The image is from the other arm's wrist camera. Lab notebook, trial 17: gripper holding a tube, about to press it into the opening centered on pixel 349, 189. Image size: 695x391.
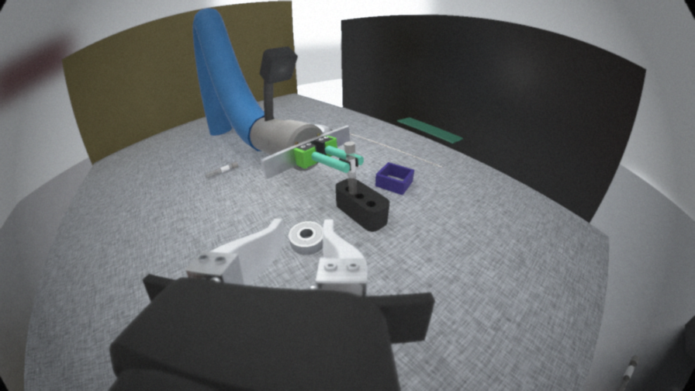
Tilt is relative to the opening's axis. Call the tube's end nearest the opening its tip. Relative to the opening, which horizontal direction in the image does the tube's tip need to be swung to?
Left
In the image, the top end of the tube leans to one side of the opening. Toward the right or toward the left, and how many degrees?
Toward the left, 3.5°
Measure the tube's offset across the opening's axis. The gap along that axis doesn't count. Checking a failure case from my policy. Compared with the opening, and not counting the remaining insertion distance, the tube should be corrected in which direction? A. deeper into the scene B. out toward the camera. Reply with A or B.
A
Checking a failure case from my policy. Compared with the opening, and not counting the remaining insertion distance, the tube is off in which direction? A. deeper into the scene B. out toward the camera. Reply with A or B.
B
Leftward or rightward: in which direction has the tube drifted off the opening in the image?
Rightward
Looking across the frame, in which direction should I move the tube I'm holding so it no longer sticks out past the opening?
To the left.
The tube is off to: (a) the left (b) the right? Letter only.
b
